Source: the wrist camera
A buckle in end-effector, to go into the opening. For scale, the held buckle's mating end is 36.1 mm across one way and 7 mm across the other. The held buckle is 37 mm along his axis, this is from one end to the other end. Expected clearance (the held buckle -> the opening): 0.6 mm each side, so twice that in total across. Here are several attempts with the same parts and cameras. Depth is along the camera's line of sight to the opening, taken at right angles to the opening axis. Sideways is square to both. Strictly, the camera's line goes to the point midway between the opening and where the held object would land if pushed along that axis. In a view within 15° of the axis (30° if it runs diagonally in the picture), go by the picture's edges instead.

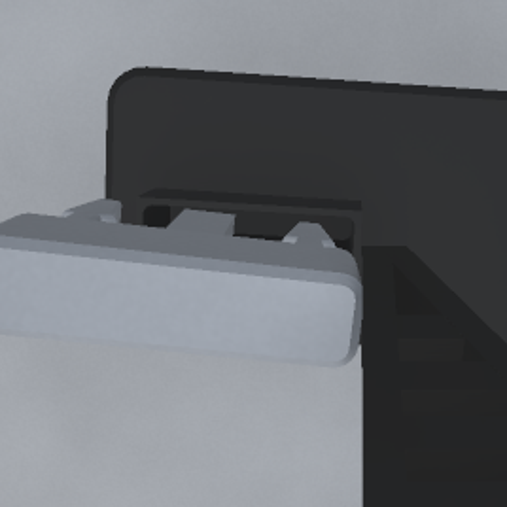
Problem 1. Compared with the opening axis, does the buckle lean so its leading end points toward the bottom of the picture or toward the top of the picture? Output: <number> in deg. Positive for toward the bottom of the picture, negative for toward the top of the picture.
-0.9
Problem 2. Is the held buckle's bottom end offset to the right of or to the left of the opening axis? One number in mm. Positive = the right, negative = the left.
-3.0
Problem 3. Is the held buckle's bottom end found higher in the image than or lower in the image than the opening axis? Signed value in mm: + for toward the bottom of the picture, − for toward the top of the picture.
-4.1
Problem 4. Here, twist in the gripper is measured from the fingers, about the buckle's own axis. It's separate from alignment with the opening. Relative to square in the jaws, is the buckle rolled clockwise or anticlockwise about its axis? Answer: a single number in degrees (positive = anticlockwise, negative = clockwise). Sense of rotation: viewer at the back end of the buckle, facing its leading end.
-7.4
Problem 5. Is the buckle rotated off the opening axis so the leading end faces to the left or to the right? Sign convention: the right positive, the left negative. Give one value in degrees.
-2.4
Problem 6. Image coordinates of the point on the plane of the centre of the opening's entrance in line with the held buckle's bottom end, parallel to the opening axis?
(231, 211)
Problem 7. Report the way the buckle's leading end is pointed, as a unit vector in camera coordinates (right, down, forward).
[-0.07, -0.16, 0.99]

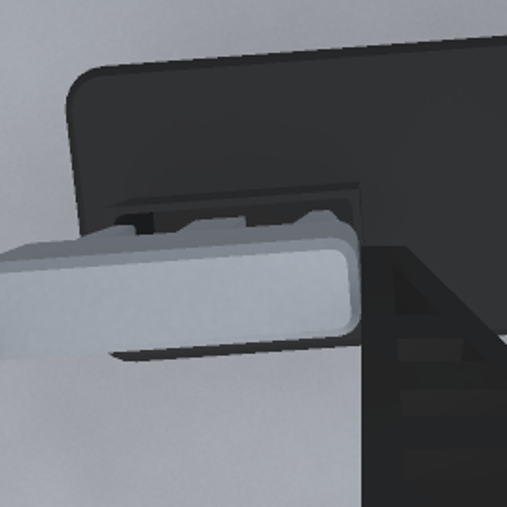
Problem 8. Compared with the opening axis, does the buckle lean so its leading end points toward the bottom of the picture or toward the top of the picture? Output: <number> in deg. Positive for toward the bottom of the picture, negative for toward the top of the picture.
0.0
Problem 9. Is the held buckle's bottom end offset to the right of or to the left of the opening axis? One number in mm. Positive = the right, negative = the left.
-0.3
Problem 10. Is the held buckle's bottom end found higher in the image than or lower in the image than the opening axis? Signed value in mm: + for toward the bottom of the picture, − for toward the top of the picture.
0.1
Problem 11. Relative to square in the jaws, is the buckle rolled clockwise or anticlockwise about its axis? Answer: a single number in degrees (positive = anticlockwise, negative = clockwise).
4.3
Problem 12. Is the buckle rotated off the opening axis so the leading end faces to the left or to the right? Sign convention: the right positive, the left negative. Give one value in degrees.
0.2
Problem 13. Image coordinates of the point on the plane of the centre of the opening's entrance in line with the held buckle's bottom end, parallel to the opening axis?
(232, 233)
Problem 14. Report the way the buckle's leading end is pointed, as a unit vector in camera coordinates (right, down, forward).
[0.00, -0.12, 0.99]

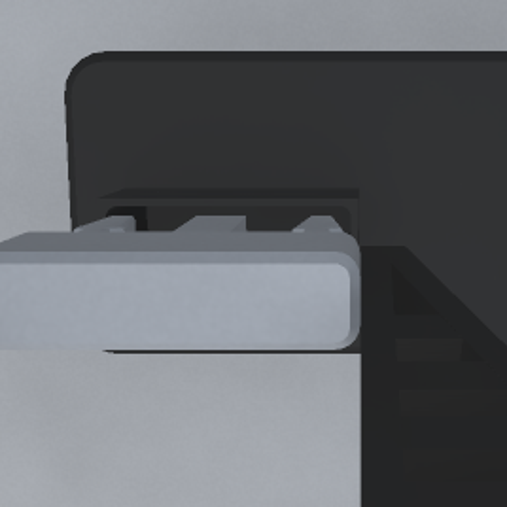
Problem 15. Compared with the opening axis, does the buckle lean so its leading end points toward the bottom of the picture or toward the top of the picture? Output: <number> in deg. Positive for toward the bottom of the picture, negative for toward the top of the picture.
0.0
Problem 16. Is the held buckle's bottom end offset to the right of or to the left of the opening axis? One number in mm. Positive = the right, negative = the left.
0.0
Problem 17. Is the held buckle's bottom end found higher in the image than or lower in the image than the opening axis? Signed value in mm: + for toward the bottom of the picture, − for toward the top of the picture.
0.0
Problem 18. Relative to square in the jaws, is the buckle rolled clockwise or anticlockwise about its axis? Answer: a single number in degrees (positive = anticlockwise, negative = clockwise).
0.0
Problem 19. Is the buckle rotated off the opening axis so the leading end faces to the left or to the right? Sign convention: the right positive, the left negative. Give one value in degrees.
0.0
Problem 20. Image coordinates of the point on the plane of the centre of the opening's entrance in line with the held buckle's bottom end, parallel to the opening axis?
(228, 232)
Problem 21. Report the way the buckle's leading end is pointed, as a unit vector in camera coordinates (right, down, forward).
[0.00, -0.13, 0.99]

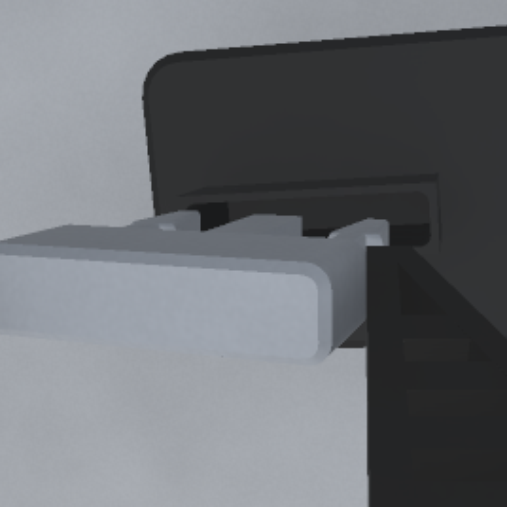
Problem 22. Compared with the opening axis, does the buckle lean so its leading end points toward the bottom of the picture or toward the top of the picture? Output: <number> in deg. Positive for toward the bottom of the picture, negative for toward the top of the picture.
-0.3
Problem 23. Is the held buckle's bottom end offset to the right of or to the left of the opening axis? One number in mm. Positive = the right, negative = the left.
-2.7
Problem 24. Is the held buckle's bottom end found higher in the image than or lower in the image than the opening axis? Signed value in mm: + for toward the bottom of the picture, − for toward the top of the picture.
1.2
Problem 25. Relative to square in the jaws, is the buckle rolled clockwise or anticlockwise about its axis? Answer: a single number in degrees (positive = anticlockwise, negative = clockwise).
0.1
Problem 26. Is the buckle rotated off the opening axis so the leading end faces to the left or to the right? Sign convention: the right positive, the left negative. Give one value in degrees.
9.6
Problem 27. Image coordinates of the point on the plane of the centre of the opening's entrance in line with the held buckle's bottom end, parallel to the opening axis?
(288, 232)
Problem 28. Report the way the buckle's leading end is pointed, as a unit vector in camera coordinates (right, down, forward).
[0.29, -0.14, 0.95]

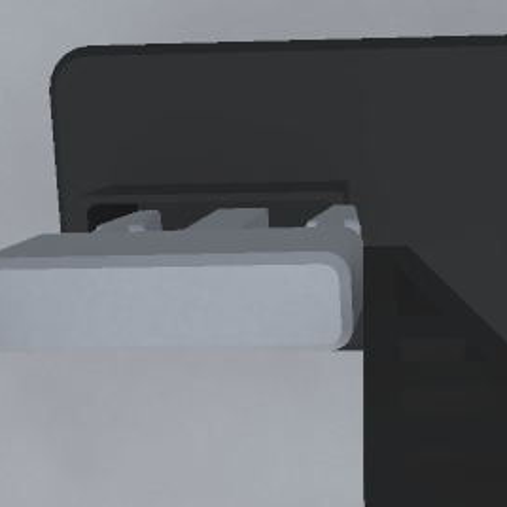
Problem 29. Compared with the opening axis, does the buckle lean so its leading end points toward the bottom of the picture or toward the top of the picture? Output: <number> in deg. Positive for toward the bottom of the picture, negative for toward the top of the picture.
-1.4
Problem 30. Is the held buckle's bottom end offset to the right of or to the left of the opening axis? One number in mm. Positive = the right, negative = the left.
5.8
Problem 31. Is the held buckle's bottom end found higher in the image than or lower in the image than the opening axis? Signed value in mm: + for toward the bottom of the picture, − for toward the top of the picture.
-0.3
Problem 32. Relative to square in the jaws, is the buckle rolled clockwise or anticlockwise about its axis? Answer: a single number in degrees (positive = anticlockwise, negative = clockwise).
2.7
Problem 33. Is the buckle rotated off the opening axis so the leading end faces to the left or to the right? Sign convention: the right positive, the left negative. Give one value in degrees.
3.7
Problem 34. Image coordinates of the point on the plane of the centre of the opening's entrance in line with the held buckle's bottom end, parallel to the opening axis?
(249, 228)
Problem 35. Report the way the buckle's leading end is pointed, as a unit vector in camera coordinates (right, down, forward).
[0.11, -0.17, 0.98]

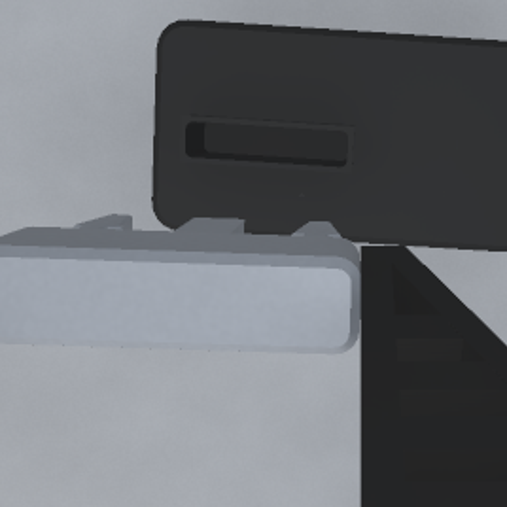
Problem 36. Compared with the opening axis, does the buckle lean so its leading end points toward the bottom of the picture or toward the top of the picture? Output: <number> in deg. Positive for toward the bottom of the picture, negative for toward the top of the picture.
0.5
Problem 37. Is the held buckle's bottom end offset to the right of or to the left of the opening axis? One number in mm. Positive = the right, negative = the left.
0.7
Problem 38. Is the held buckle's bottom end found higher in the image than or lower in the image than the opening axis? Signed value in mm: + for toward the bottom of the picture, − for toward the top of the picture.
11.2
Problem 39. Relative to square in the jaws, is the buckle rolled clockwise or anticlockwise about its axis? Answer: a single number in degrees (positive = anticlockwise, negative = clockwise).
-2.1
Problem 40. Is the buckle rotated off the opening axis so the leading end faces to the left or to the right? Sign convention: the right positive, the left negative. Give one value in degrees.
-0.4
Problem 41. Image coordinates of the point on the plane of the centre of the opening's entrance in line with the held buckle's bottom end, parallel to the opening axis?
(270, 192)
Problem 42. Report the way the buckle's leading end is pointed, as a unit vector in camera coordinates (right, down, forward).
[-0.01, -0.12, 0.99]

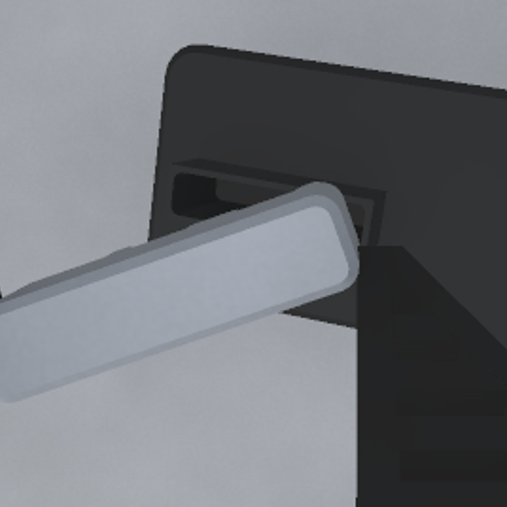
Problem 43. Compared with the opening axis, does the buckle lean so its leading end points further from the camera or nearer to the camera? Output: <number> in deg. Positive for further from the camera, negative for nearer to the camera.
10.6
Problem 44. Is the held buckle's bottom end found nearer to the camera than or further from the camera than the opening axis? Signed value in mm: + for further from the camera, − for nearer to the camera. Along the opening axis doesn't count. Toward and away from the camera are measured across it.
-3.5
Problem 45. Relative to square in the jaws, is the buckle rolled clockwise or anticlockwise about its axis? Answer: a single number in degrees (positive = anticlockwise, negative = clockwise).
19.2
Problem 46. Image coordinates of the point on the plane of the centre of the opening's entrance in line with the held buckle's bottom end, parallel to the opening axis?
(285, 209)
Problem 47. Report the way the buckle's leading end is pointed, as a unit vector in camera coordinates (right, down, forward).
[0.00, -0.13, 0.99]

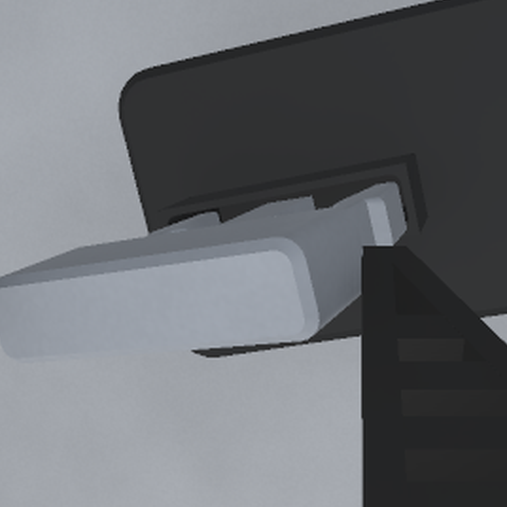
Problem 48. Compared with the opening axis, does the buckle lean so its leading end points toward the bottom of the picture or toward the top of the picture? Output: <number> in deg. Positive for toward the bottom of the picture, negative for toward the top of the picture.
-3.2
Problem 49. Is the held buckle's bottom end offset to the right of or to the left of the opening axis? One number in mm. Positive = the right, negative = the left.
3.5
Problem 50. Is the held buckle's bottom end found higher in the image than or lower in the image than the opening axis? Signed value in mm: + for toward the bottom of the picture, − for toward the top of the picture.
-1.3
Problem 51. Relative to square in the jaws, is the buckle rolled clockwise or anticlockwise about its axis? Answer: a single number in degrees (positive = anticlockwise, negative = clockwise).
13.4
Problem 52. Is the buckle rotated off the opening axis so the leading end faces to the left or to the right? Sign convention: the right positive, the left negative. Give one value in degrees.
12.1
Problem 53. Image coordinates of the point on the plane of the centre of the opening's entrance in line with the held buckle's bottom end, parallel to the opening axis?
(307, 214)
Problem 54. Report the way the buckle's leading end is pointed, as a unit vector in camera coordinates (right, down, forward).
[0.37, -0.22, 0.90]
